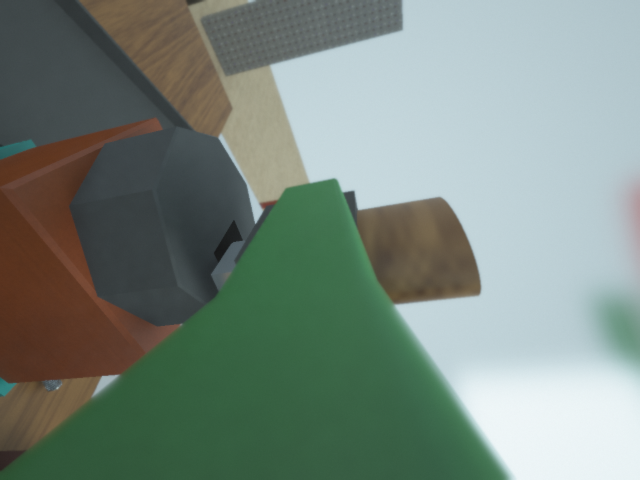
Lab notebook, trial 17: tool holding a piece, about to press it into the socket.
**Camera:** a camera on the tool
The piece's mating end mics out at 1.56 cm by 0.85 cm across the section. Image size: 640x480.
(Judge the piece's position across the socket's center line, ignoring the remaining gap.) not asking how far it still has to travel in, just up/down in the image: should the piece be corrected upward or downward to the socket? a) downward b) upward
b

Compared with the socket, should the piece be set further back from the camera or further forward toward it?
Further back

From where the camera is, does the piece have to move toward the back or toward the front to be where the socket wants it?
back

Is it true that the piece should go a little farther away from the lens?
Yes

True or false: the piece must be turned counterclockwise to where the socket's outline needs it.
True

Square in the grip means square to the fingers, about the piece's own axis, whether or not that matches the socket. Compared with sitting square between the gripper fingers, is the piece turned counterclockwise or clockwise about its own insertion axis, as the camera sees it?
Clockwise

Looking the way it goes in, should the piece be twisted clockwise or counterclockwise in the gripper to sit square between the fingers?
It should be twisted counterclockwise in the gripper.

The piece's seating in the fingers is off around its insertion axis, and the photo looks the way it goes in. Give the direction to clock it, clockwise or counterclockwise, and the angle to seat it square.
counterclockwise, 11.2°
